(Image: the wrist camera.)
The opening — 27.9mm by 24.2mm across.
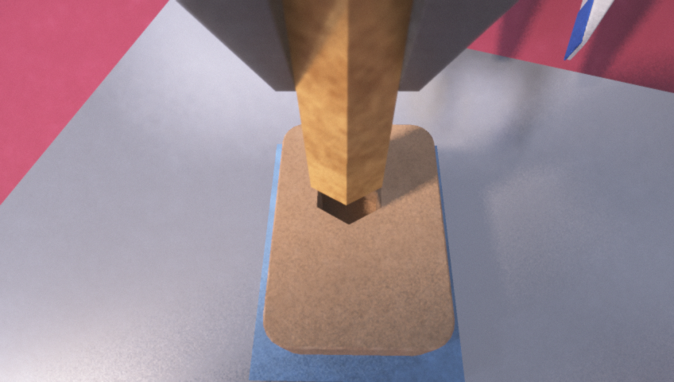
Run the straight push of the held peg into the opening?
Not yet. Swing the held peg's tail end 3.1 degrees closer to the camera, pivoting on its leading end. Move the held peg 1 mm right. Then guide it straight in.
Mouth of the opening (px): [349, 190]
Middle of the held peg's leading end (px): [346, 169]
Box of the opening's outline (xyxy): [316, 161, 381, 222]
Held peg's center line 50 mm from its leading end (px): [347, 50]
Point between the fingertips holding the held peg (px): [347, 75]
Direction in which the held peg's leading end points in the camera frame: [-0.01, 0.51, 0.86]
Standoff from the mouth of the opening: 16 mm
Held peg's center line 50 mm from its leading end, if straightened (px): [345, 58]
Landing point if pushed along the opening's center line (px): [346, 190]
